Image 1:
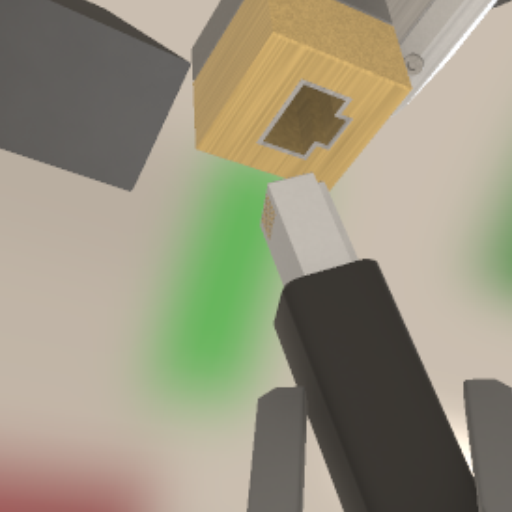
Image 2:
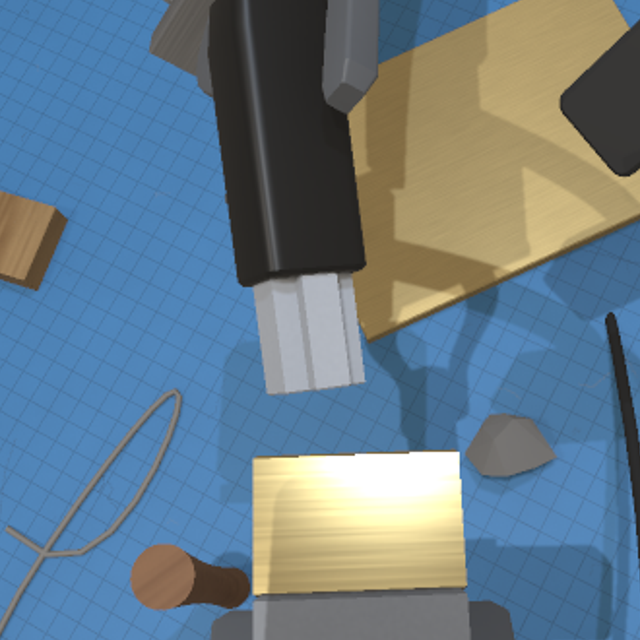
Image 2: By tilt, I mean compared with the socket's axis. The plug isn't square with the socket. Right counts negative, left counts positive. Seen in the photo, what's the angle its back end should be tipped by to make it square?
-6°
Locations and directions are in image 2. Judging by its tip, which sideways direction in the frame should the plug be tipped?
Left
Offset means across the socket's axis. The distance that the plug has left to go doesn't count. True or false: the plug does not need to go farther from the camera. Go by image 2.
True
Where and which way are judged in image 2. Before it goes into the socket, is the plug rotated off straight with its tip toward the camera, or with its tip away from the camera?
It's rotated with its tip away from the camera.
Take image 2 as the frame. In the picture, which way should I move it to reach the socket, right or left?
right
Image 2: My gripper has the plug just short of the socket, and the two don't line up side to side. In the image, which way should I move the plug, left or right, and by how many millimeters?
Right, 5.0 mm
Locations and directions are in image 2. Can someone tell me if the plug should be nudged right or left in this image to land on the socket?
It should be nudged right.
